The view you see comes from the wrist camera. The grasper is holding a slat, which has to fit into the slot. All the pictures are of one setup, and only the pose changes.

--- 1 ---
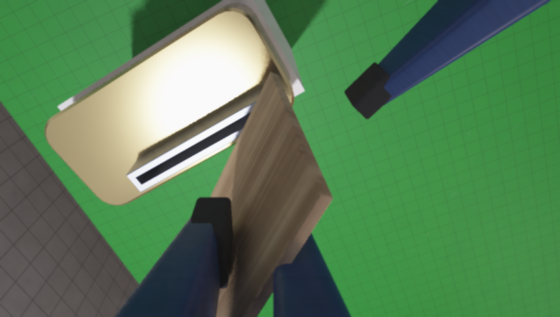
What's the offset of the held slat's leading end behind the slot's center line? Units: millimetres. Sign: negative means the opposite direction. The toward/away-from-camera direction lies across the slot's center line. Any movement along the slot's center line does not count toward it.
-13

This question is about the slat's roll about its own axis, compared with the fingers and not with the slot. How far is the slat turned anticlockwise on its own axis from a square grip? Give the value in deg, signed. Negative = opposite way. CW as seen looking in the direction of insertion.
-26
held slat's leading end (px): [235, 152]
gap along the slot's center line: 24 mm

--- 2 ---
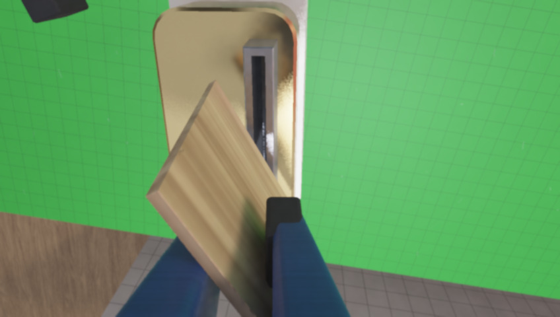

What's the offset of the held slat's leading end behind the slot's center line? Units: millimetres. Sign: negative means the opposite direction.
3

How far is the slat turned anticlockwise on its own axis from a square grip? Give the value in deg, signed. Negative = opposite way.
28
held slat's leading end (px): [259, 157]
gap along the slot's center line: 3 mm

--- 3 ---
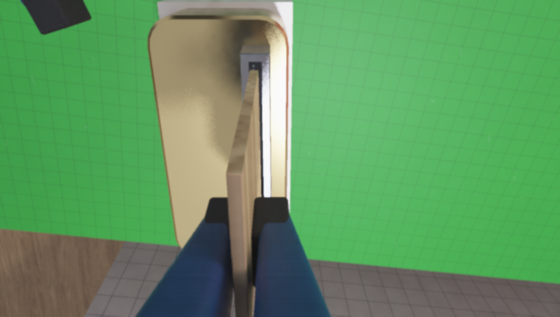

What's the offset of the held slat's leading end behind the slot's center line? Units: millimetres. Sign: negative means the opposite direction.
0

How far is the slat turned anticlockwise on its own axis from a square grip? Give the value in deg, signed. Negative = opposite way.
0
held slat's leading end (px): [256, 157]
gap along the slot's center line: 7 mm

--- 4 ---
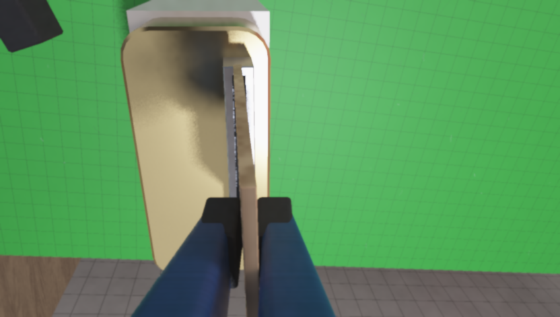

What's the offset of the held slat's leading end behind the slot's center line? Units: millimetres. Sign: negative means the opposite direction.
-5

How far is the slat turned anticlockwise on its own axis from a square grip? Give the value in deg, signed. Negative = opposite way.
0
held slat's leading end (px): [241, 152]
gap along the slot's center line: 2 mm

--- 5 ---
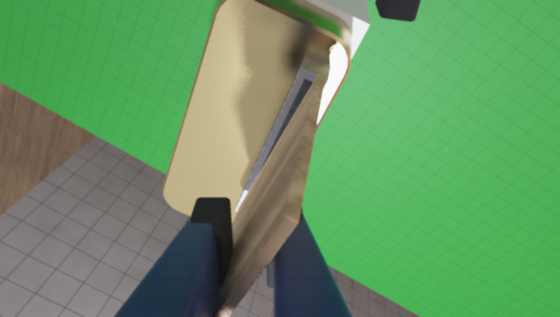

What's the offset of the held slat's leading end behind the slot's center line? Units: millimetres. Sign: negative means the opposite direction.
-7

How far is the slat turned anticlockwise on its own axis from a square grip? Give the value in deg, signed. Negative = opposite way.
-27
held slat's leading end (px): [277, 149]
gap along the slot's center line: 7 mm

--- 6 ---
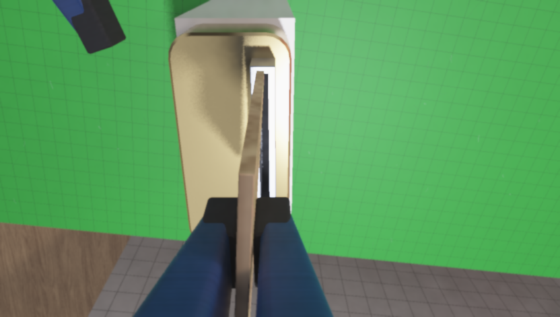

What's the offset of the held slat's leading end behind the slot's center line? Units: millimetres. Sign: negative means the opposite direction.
-8

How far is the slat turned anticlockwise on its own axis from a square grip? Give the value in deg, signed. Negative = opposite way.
-4
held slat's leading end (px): [256, 157]
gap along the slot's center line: 25 mm

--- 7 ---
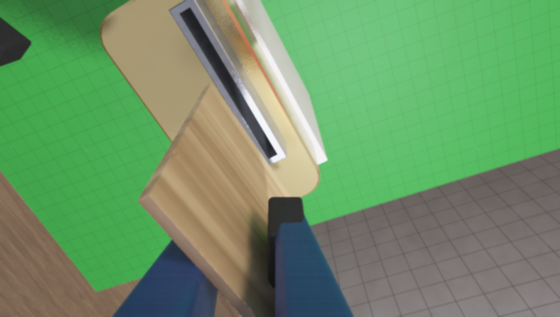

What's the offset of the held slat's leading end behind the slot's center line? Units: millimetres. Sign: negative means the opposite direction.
15

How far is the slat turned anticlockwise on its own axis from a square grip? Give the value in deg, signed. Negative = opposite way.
31
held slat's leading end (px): [259, 157]
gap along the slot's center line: 18 mm

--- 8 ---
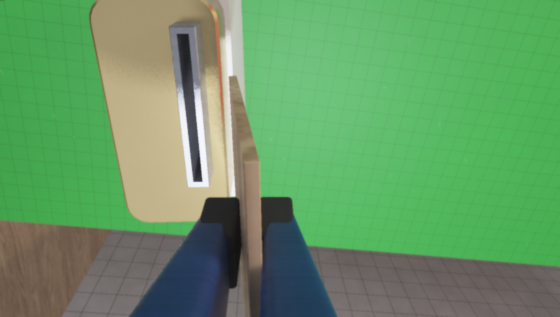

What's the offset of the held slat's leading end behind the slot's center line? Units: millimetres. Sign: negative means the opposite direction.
1

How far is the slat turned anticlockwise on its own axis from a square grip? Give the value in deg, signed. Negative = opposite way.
0
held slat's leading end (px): [236, 163]
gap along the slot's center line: 28 mm
